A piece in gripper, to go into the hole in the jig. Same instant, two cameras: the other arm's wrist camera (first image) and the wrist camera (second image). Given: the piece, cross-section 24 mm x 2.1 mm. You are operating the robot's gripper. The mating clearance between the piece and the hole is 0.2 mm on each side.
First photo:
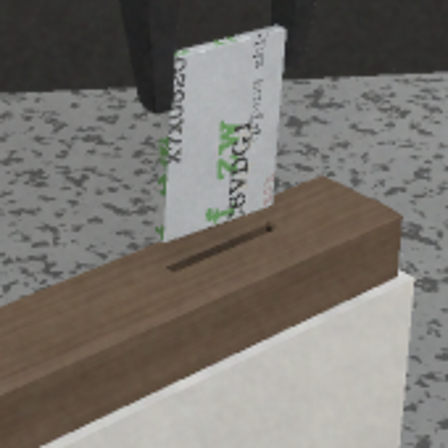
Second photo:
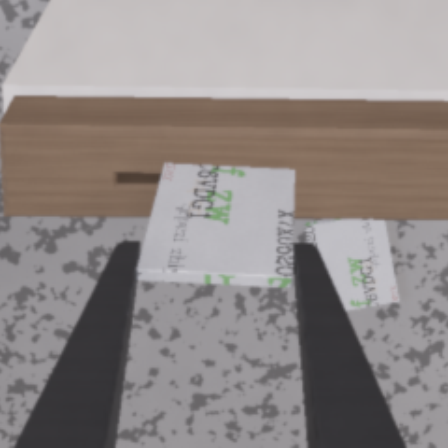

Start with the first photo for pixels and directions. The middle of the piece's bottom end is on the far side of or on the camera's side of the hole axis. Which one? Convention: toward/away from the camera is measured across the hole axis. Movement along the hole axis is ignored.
camera's side
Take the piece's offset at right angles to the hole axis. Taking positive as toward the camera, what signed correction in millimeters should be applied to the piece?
-14.1 mm
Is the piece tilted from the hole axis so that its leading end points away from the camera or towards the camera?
towards
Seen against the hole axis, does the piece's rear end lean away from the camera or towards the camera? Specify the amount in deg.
2° away
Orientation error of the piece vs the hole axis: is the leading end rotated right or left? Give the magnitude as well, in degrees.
2° left
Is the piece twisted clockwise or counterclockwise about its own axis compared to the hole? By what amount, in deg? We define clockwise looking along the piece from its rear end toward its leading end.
1° clockwise
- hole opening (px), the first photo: (221, 245)
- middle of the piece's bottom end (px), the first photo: (214, 222)
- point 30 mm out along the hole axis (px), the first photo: (226, 89)
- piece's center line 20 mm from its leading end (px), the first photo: (222, 110)
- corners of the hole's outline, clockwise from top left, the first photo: (164, 264), (266, 222), (276, 227), (174, 270)
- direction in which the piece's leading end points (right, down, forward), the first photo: [-0.04, 0.92, 0.39]
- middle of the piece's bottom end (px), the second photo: (229, 171)
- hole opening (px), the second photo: (177, 180)
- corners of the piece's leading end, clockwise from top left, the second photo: (164, 162), (294, 169), (294, 179), (164, 172)
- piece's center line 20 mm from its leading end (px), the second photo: (220, 233)
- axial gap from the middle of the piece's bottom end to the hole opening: 12.1 mm
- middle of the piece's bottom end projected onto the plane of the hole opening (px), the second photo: (231, 138)
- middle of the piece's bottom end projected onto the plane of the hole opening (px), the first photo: (212, 286)
